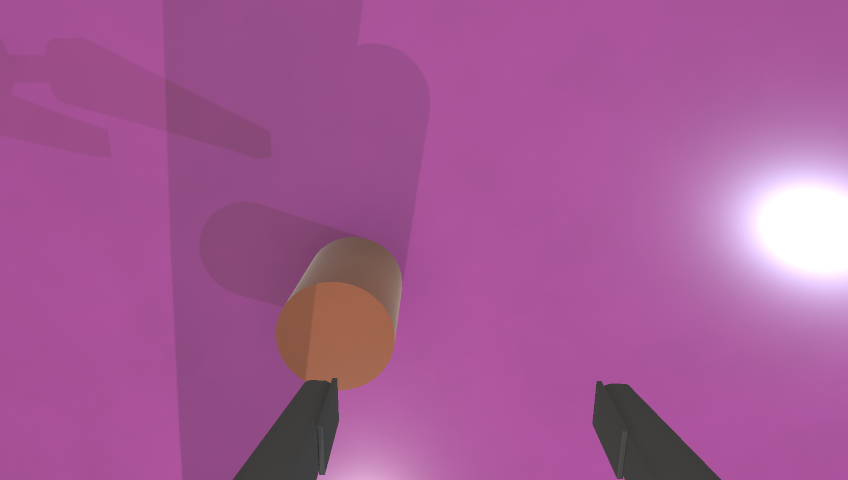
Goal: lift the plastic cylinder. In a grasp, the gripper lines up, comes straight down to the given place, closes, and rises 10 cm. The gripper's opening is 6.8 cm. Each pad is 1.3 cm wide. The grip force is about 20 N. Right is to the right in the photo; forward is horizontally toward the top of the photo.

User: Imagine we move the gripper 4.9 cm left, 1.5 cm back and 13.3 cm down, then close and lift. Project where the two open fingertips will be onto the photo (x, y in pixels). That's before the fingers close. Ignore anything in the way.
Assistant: (282, 278) and (420, 280)

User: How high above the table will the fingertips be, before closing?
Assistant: 2.8 cm

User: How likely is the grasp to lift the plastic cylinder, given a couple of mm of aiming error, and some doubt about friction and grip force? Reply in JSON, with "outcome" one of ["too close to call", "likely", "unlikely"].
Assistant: {"outcome": "likely"}

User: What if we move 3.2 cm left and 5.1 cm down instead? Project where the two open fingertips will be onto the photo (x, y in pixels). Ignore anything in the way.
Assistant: (271, 319) and (464, 321)

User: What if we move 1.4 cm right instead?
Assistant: (390, 399) and (647, 402)

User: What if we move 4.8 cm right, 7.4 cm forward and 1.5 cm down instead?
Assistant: (523, 111) and (791, 113)

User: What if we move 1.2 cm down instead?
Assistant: (344, 377) and (583, 380)

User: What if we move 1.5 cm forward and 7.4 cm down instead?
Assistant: (366, 259) and (544, 261)
